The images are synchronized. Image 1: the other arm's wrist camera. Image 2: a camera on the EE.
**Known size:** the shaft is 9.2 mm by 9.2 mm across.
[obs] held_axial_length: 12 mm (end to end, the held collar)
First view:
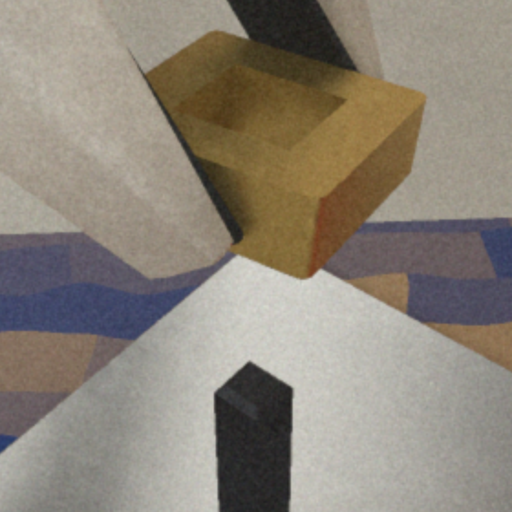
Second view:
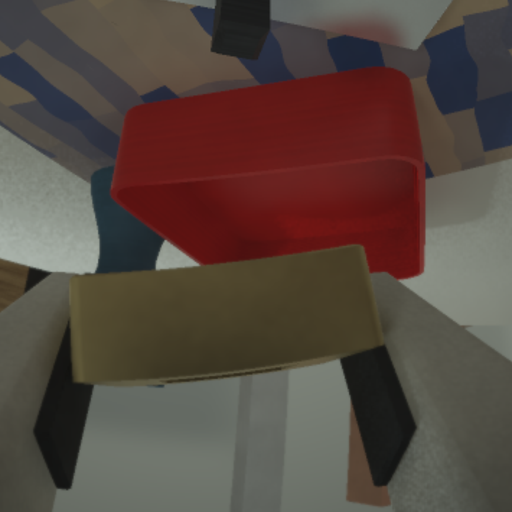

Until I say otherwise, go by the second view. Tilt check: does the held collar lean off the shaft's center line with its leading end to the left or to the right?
left
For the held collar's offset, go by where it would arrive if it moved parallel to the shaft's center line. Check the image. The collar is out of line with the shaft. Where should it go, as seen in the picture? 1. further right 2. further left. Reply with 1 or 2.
1
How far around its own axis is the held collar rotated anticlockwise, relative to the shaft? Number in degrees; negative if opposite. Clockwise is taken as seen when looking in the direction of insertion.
10
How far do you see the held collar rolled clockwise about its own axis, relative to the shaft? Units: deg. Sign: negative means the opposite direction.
-10
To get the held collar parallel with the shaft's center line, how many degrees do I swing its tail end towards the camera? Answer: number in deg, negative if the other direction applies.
1
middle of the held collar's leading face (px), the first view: [251, 181]
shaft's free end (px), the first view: [253, 384]
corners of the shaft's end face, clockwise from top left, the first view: [226, 386], [250, 364], [280, 382], [256, 405]
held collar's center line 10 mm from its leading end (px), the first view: [259, 117]
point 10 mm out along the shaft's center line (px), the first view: [253, 343]
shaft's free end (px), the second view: [239, 46]
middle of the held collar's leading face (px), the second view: [216, 292]
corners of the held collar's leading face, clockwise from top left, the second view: [65, 274], [366, 241], [311, 297], [116, 319]
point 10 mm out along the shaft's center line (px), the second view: [236, 91]
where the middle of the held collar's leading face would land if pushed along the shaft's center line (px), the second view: [234, 47]
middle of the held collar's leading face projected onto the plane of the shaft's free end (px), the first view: [252, 389]
